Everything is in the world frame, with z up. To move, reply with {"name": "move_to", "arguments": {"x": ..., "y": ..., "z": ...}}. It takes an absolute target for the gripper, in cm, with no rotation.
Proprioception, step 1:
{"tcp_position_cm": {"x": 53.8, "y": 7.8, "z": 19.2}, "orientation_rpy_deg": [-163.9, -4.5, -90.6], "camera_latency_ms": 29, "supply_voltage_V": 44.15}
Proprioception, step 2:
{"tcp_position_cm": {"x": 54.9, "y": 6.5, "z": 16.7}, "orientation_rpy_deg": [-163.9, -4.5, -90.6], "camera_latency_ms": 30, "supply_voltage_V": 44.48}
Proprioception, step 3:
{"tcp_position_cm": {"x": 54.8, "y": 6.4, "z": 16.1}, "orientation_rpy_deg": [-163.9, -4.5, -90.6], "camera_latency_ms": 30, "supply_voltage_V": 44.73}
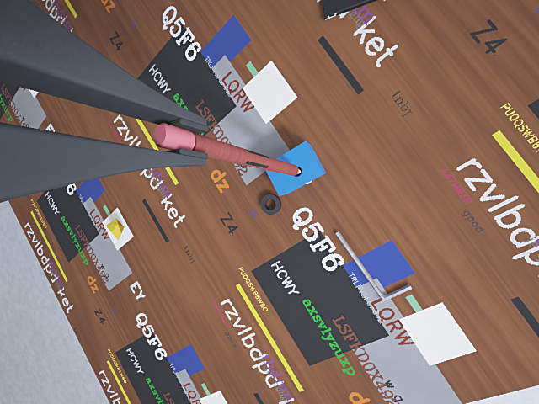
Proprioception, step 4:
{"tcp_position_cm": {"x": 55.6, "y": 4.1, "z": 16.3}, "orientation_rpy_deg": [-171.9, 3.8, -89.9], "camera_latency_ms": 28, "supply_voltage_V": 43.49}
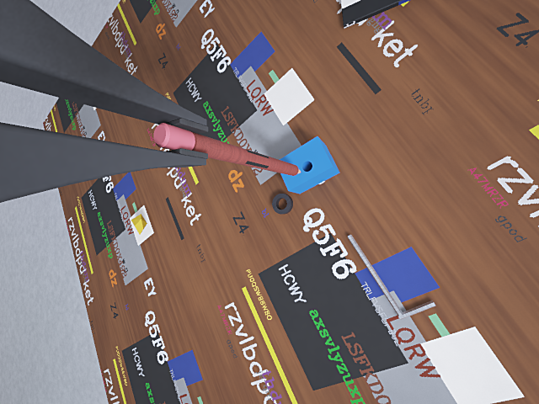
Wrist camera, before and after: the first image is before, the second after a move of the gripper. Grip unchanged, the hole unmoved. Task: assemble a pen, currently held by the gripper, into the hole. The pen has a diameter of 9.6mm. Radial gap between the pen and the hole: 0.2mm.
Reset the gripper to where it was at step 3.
{"name": "move_to", "arguments": {"x": 54.8, "y": 6.4, "z": 16.1}}
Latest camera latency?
28 ms
